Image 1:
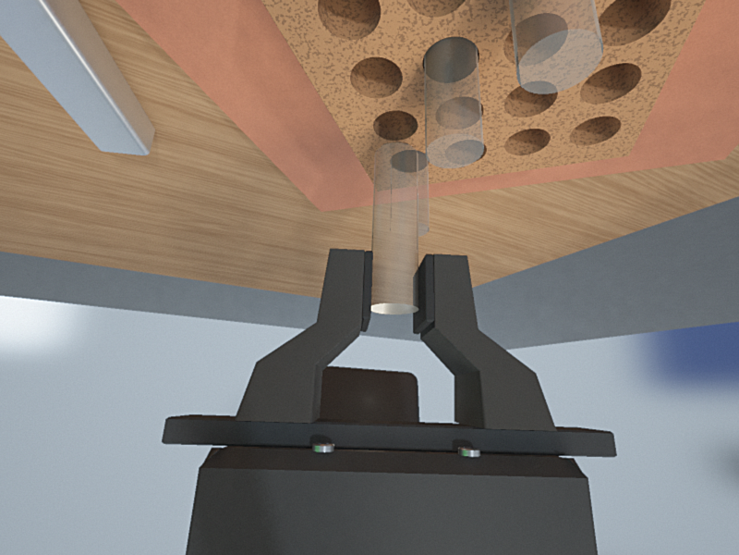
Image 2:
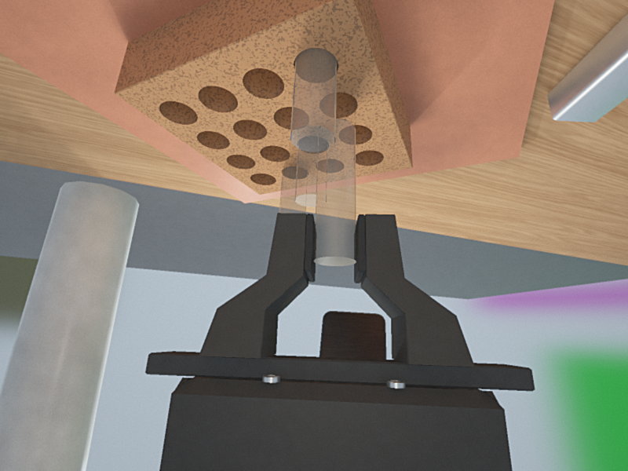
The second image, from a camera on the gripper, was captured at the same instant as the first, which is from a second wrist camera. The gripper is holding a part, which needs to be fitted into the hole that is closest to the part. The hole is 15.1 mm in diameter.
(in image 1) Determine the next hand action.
It's lined up and straight, so slide it straight in.
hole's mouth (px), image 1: (395, 126)
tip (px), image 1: (396, 153)
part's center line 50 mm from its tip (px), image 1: (393, 301)
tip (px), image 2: (337, 128)
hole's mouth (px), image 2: (338, 105)
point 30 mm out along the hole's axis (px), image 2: (337, 173)
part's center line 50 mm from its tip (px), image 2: (334, 255)
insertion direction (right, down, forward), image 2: [0.04, -0.95, 0.31]
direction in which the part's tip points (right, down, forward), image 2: [0.03, -0.95, 0.31]
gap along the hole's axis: 10.7 mm
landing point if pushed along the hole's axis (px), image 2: (337, 105)
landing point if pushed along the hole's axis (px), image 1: (396, 126)
